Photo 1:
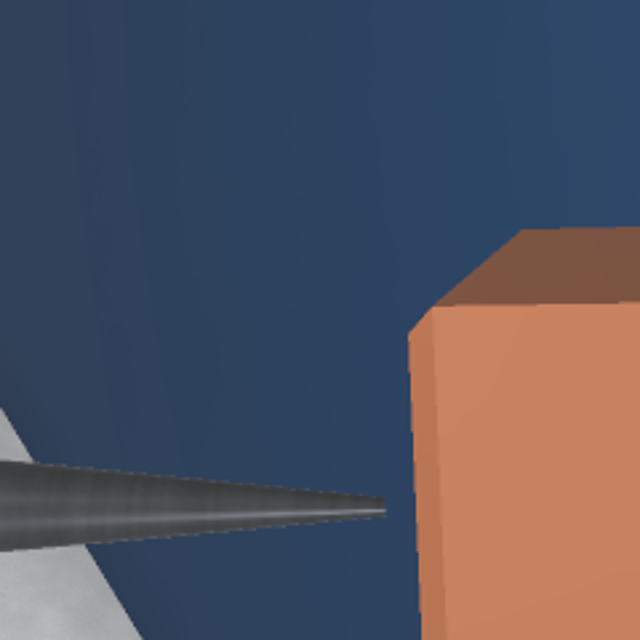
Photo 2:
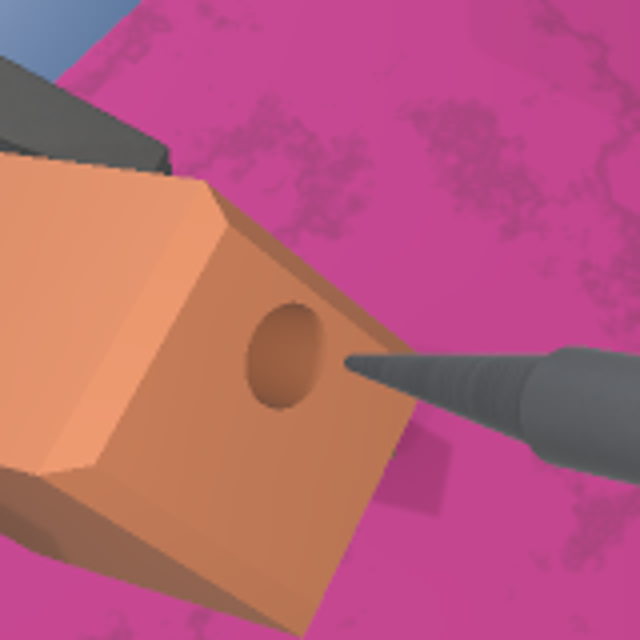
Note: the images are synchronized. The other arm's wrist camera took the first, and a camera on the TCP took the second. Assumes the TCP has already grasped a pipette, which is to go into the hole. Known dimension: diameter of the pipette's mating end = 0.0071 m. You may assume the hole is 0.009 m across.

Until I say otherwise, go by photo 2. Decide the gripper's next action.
Tilt the pipette's tail end 15° farther from the camera, pivoting on its tip. Move the pipette 1 mm closer to the camera. Then guide it straight in.
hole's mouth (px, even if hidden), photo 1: (458, 500)
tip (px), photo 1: (385, 507)
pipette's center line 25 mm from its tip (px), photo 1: (61, 506)
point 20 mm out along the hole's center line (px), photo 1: (215, 499)
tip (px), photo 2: (352, 362)
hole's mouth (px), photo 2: (287, 356)
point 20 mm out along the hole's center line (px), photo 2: (457, 390)
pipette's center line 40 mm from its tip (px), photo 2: (631, 418)
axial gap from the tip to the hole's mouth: 6 mm
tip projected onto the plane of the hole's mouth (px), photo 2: (301, 352)
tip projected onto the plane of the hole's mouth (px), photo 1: (462, 507)
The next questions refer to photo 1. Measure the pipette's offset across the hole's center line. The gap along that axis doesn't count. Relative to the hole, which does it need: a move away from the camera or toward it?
toward
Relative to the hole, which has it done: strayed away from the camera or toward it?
away
